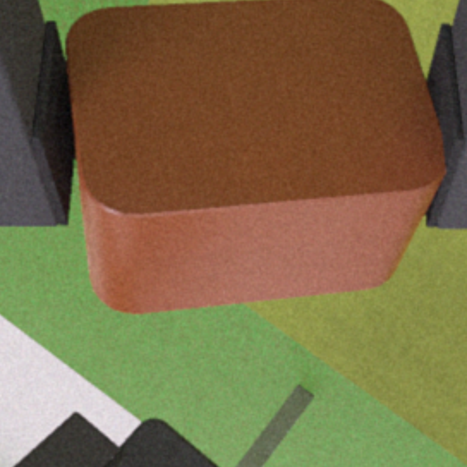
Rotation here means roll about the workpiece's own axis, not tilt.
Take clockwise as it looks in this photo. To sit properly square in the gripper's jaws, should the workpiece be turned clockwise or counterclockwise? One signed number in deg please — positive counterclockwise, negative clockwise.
-10

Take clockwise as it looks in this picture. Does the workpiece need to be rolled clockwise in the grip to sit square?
Yes
